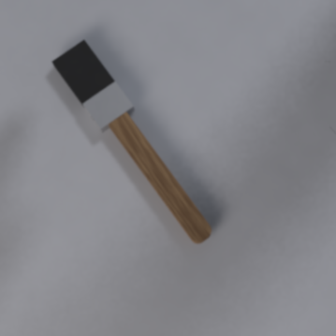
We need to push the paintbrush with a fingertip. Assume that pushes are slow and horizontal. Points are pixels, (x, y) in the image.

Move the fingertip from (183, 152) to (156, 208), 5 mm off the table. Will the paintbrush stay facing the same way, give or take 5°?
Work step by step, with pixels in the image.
In the image, it goes mostly down.
The center of mass is at (126, 131).
The push's line passes right of the center of mass.
Pushing down, right of the center of mass, turns it clockwise.
Answer: No
